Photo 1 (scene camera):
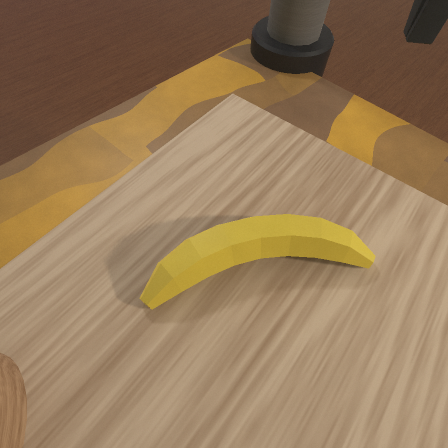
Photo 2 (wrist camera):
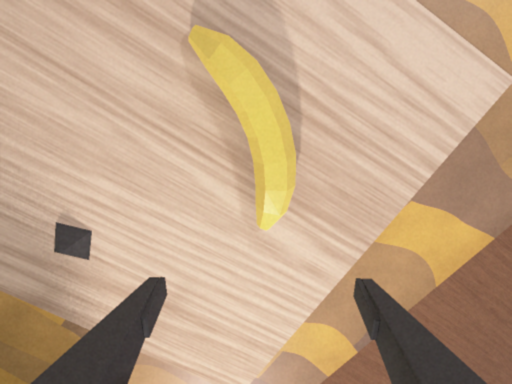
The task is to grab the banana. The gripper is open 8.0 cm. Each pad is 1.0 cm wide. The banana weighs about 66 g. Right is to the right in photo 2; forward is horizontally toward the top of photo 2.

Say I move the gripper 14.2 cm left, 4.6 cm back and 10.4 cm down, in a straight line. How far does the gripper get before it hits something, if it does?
All the way

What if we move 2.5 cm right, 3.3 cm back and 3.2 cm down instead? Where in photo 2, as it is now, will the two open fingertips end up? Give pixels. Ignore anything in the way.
[232, 298] and [376, 299]

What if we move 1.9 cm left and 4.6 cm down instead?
[155, 232] and [297, 233]

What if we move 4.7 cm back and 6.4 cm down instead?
[200, 282] and [319, 283]
